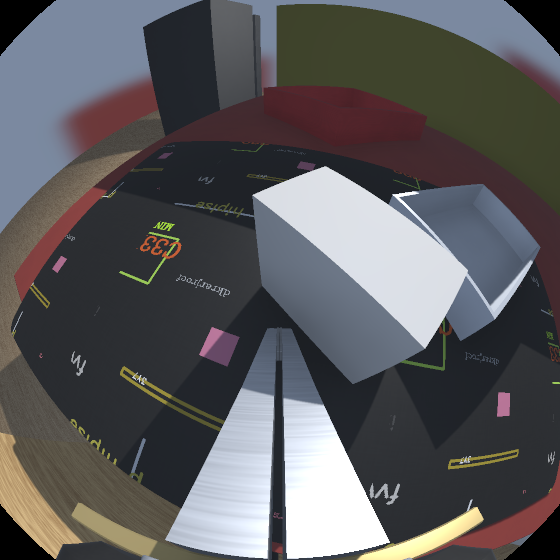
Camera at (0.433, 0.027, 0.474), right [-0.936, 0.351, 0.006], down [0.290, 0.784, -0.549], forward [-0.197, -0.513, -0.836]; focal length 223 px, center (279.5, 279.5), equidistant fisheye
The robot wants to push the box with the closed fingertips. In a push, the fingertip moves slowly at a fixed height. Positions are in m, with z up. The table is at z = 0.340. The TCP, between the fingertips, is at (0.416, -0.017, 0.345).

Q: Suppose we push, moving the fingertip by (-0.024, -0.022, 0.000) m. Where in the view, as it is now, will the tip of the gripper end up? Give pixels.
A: (301, 291)

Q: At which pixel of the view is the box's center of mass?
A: (344, 279)

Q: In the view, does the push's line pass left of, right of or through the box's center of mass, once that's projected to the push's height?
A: Left of it

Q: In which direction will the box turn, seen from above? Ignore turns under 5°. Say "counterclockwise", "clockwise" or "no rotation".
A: clockwise

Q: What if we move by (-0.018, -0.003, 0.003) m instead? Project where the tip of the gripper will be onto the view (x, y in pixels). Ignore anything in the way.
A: (305, 315)

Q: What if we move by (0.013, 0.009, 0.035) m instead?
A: (259, 332)

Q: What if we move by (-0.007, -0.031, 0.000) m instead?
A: (273, 287)
